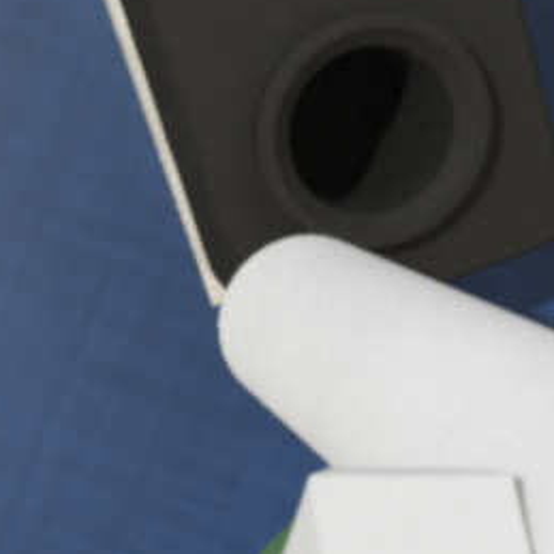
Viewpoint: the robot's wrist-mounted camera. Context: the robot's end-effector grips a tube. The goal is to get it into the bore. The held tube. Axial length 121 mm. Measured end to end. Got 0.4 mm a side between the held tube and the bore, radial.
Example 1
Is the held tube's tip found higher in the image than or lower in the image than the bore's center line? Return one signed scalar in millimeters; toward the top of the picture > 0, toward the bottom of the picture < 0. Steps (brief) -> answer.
Leading end at (304,321), bore at (376,133)
Gap along the axis ≈ 15.0 mm
Pushed straight in, it lands at (274,291)
Its miss has a component of 158.5 px toward the bottom of the picture
Scale that way ≈ 8.97 px/mm
Offset = 158.5 / 8.97 = 17.7 mm
Final answer: -17.7
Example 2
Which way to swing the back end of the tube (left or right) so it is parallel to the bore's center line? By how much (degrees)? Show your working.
Leading end at (304,321)
50 mm back along its center line: (512,456)
If it were straight, that would be at (466,484)
The difference has a component of 43.6 px right
At about 14.11 px/mm, that's 43.6 / 14.11 = 3.1 mm
Its back end leans asin(3.1 / 50) = 4° that way, so its leading end points left
Final answer: Left, 4 deg
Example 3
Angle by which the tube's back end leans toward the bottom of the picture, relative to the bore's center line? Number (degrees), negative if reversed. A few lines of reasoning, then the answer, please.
Leading end at (304,321)
50 mm back along its center line: (512,456)
If it were straight, that would be at (466,484)
The difference has a component of 27.5 px toward the top of the picture
At about 13.56 px/mm, that's 27.5 / 13.56 = 2.0 mm
Its back end leans asin(2.0 / 50) = 2° that way, so its leading end points toward the bottom of the picture
Final answer: -2
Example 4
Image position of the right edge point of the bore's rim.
(459,133)
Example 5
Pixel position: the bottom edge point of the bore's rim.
(369,217)
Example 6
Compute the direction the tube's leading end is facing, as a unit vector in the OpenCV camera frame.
[-0.09, -0.28, 0.96]
